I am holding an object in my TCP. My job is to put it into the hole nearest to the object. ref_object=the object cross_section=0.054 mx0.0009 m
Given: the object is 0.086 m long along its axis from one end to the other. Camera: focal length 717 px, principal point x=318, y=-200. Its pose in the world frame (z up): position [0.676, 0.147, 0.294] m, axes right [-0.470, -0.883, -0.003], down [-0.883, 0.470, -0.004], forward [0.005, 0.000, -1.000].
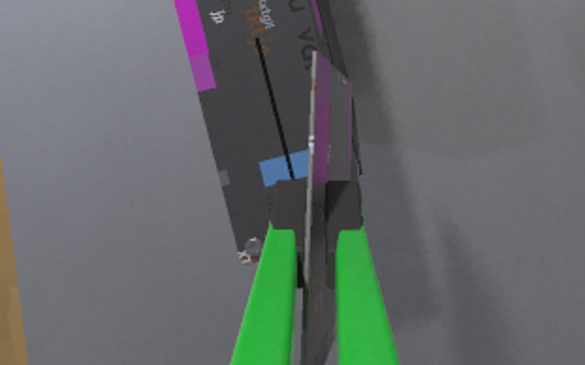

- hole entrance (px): x=278, y=123
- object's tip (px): x=349, y=187
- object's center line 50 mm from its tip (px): x=330, y=200
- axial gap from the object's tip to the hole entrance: 21.2 mm
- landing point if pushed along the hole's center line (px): x=346, y=150
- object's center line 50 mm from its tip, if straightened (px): x=358, y=314
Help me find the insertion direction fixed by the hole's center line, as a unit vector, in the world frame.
[0.00, 0.00, -1.00]
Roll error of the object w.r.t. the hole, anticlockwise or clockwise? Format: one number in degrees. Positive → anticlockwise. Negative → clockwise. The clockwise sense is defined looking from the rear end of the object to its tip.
-15
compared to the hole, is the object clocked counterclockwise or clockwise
clockwise
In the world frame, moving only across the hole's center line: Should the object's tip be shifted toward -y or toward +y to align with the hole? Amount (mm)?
+y, 14.6 mm
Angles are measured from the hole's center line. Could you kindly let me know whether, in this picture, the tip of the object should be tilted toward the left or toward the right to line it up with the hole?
The tip should be tilted toward the left.
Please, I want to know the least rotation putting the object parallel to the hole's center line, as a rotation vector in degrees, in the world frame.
[-6, -25, 0]
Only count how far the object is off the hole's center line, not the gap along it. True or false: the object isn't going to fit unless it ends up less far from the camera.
True
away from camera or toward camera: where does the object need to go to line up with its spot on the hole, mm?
toward camera, 7.8 mm
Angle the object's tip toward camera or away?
toward
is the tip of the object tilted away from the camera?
yes
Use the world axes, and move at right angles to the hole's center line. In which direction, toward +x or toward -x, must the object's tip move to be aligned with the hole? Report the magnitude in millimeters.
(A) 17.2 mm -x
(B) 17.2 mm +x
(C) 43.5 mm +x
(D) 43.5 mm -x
B
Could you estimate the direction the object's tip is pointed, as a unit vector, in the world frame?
[-0.43, 0.10, -0.90]
